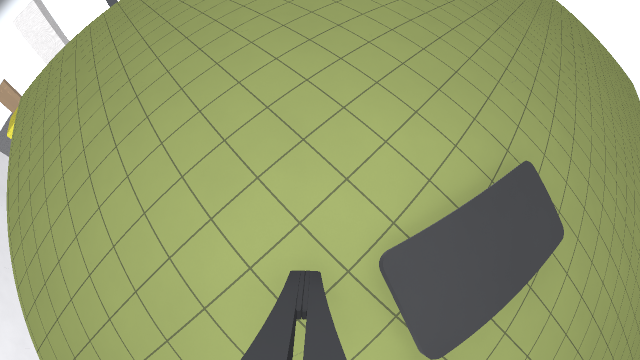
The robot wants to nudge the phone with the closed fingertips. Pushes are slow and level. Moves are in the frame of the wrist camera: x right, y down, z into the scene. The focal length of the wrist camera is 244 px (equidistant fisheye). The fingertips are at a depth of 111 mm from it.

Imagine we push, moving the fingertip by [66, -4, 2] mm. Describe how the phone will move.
It slides along with almost no turn.

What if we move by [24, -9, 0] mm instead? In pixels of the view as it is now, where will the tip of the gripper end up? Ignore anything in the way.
[356, 257]

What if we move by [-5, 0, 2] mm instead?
[296, 273]
